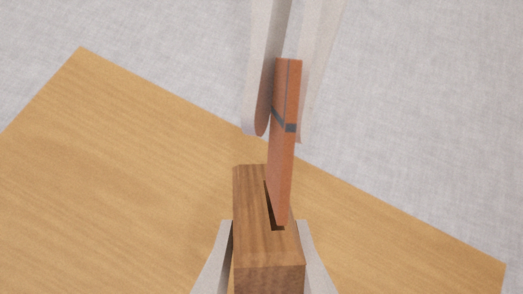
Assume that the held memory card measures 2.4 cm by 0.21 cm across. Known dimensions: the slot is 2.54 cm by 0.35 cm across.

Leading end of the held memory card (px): [274, 201]
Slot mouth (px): [272, 202]
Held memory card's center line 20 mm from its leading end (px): [281, 115]
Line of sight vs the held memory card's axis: 67°
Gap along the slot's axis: 12 mm
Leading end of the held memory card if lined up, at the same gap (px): [273, 166]
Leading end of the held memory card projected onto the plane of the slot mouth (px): [273, 241]

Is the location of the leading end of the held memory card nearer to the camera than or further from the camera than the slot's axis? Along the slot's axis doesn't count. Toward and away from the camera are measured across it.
Nearer

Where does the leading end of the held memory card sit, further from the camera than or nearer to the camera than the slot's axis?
Nearer

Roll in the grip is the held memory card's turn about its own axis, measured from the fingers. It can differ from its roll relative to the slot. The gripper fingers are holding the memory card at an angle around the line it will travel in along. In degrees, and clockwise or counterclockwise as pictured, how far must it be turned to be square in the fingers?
25 degrees, clockwise

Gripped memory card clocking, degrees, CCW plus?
+25°

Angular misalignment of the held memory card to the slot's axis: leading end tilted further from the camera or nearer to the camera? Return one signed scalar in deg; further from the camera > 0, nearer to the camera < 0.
-10

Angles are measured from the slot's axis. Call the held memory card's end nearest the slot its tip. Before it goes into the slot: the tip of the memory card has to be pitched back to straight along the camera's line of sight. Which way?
Away from the lens

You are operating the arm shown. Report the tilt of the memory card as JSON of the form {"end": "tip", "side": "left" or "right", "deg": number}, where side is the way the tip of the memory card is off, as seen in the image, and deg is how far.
{"end": "tip", "side": "left", "deg": 3}

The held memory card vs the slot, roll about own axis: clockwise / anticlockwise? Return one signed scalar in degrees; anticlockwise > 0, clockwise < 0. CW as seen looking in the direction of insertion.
0
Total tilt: 11°
